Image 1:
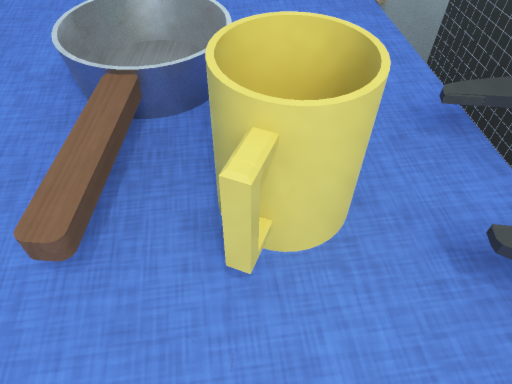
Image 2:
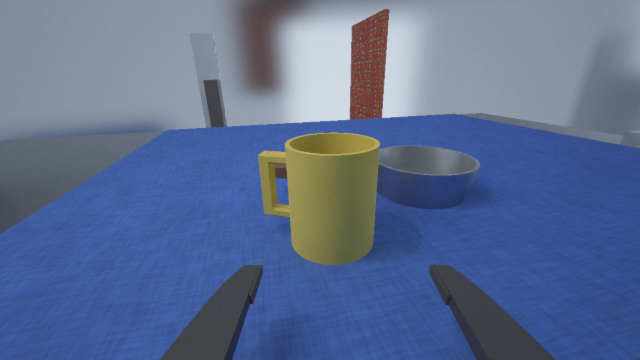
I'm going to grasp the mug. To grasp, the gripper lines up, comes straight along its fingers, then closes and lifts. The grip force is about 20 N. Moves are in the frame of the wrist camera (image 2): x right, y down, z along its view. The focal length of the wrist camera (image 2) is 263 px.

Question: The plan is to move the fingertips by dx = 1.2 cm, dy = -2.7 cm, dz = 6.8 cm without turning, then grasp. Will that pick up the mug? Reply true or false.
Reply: false

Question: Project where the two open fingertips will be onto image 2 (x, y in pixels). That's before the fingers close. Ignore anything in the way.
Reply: [294, 208] and [409, 207]

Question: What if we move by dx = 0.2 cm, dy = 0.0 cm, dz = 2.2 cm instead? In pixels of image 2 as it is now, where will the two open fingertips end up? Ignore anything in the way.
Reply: [272, 256] and [417, 256]

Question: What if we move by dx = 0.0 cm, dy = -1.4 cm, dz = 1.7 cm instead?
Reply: [268, 237] and [418, 237]
